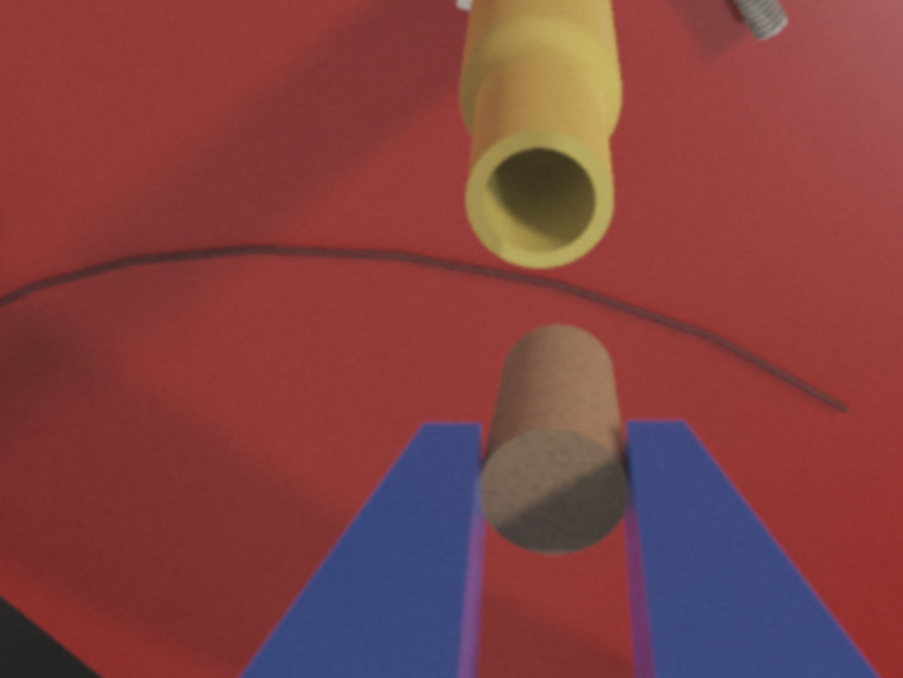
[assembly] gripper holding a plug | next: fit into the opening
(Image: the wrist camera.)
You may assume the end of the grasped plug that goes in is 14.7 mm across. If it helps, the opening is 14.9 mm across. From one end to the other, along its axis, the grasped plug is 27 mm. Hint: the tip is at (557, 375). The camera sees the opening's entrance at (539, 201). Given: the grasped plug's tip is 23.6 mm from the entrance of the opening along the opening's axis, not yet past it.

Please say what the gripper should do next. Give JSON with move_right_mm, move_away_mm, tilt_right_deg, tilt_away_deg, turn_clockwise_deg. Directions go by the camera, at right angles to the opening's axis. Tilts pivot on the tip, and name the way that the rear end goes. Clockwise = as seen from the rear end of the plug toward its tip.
{"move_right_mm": -2.1, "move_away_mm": -11.2, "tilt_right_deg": 1, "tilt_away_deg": 7, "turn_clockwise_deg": 0}
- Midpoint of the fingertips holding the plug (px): (553, 462)
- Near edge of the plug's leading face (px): (557, 324)
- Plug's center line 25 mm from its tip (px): (553, 485)
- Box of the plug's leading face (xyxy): [503, 325, 612, 422]
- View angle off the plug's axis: 27°
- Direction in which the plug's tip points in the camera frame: [0.03, -0.57, 0.82]
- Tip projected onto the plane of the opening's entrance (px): (556, 277)
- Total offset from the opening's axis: 11.4 mm
